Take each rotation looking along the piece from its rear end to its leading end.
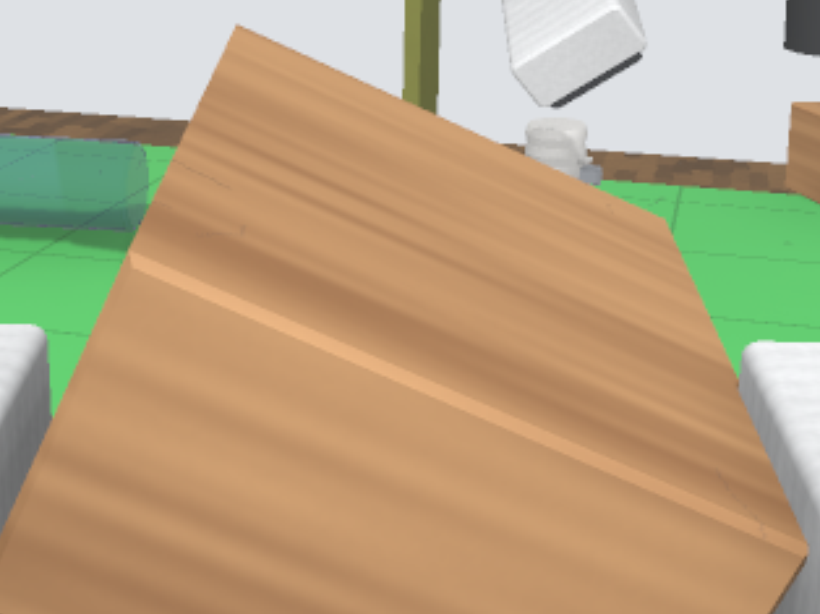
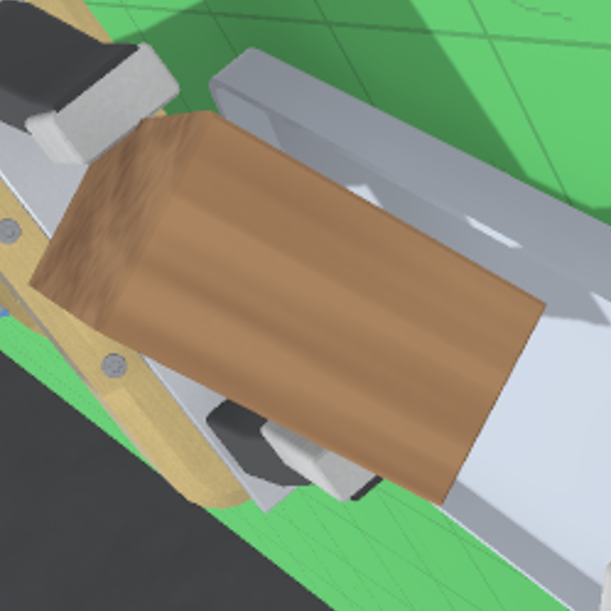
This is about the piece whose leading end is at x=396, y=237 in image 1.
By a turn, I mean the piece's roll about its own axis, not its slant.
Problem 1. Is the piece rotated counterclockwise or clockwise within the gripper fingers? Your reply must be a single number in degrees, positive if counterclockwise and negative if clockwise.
-24.1

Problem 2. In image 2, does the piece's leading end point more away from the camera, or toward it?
Toward
